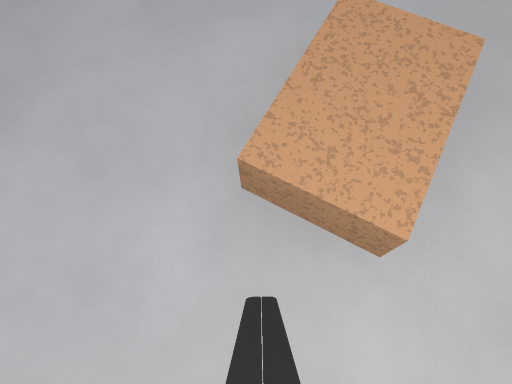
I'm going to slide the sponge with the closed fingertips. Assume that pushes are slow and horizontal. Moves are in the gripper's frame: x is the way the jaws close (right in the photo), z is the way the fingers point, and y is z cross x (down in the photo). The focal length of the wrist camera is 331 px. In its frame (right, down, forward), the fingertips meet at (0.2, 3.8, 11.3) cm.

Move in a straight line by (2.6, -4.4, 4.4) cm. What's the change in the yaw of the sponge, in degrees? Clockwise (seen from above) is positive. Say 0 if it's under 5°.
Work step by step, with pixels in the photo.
The push goes from (261, 303) to (321, 142).
In the photo, it goes mostly up.
The center of mass is at (360, 114).
The push's line passes left of the center of mass.
Pushing up, left of the center of mass, turns it clockwise.
Answer: 6
